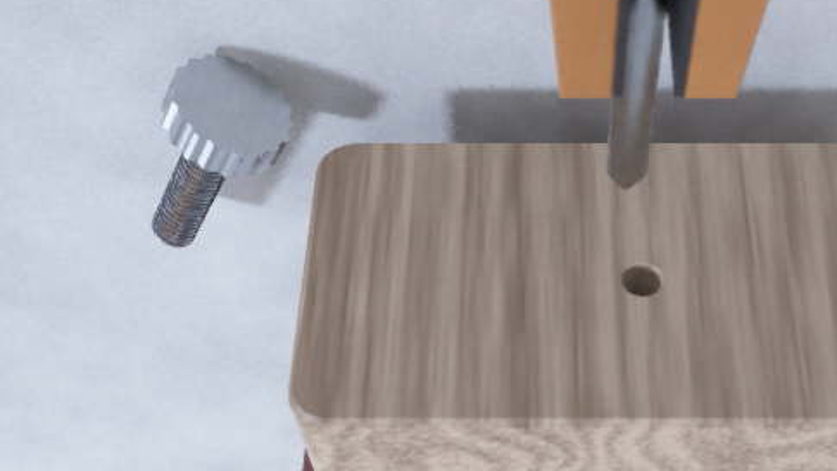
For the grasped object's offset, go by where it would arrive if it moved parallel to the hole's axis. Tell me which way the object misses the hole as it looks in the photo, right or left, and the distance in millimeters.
Left, 3.7 millimeters

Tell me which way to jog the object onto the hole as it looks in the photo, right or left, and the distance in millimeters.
Right, 3.7 millimeters

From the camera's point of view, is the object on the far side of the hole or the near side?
The near side
